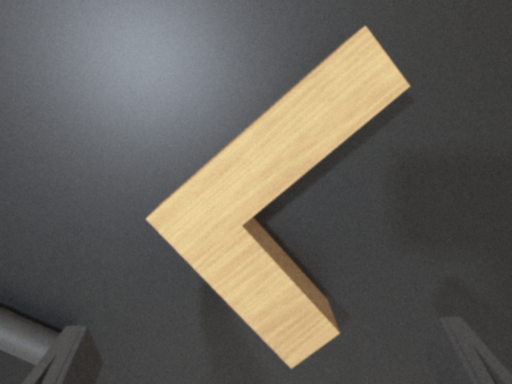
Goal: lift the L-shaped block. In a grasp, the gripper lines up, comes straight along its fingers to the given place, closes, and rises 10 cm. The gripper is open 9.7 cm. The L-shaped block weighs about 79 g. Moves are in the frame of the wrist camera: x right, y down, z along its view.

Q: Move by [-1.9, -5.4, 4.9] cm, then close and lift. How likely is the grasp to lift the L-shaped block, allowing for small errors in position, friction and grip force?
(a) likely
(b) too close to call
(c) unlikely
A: a

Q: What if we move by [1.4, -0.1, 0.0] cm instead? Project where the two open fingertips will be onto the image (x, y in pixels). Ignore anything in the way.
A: [145, 342] and [480, 334]

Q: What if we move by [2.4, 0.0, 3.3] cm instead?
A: [196, 307] and [450, 301]
